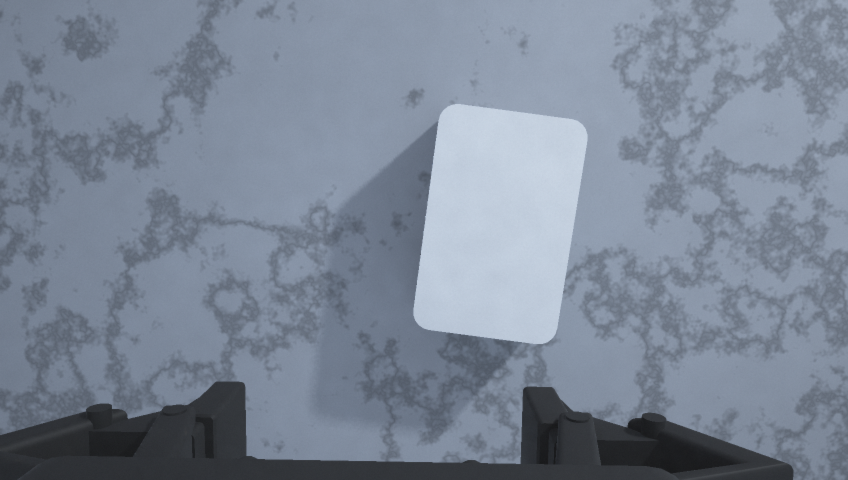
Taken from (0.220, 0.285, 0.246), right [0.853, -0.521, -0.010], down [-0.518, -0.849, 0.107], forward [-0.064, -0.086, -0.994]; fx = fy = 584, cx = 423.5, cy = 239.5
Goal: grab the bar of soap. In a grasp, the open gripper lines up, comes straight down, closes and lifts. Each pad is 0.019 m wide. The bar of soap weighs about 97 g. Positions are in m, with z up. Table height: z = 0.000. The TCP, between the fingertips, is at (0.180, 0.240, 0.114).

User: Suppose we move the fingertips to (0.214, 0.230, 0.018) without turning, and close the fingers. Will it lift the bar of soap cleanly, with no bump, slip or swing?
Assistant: Yes.

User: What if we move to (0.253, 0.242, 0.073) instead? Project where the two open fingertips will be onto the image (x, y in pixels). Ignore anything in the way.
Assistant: (488, 240) and (707, 243)

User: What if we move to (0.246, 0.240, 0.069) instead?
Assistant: (472, 257) and (686, 260)

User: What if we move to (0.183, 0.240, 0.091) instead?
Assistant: (280, 386) and (516, 390)
